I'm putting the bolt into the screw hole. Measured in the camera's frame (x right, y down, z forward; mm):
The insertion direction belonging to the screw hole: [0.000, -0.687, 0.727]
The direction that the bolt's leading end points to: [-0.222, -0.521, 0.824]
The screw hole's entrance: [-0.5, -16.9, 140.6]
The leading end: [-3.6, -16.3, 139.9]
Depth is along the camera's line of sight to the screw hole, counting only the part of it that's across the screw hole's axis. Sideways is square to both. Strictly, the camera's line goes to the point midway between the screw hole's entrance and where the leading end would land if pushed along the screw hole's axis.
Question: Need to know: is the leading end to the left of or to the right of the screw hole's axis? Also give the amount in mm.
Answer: left, 3 mm

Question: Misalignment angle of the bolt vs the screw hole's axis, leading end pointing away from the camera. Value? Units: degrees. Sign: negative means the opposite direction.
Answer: 11

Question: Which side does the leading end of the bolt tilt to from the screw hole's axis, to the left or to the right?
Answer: left
